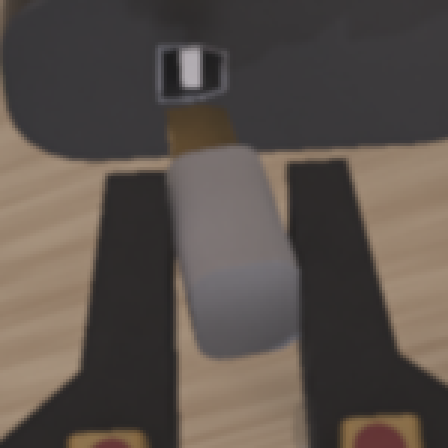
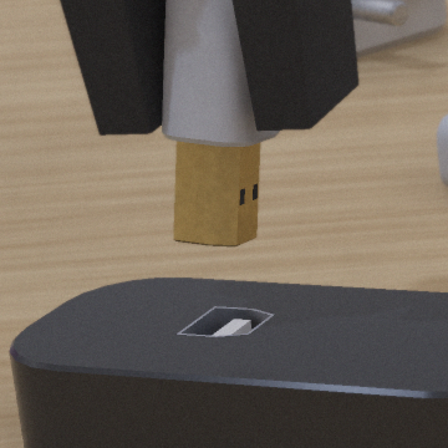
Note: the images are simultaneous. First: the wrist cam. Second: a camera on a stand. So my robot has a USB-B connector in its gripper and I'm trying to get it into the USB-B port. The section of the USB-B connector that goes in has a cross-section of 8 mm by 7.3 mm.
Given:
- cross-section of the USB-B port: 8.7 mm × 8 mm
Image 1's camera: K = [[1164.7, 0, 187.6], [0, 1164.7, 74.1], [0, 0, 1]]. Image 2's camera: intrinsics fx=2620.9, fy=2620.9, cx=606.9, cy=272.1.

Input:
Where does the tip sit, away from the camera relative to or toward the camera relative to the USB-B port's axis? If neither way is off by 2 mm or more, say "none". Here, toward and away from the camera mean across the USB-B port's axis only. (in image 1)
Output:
none
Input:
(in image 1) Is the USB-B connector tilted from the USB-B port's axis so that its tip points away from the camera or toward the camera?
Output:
away
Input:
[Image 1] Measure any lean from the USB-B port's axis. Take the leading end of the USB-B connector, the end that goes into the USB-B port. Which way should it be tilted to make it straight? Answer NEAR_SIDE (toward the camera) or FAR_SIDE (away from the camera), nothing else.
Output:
NEAR_SIDE
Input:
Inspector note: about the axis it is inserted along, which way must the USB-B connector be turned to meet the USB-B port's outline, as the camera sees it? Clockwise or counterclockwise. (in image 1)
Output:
clockwise
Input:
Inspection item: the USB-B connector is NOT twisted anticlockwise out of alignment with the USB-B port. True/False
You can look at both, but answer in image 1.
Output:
False
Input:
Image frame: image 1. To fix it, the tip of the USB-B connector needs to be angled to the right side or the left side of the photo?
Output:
It needs to be angled to the right side.
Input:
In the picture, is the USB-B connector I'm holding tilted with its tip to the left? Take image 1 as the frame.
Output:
Yes
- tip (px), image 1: (197, 129)
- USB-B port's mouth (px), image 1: (192, 72)
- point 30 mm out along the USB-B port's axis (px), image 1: (210, 256)
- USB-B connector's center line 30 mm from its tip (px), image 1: (245, 302)
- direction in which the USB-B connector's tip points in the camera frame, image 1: [-0.15, -0.54, 0.83]
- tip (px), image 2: (217, 239)
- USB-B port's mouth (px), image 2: (228, 322)
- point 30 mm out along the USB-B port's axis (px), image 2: (197, 72)
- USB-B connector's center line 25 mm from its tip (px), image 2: (225, 22)
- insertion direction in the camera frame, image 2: [0.07, 0.94, 0.33]
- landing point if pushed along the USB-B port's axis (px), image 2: (228, 322)
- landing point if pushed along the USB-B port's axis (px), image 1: (192, 73)
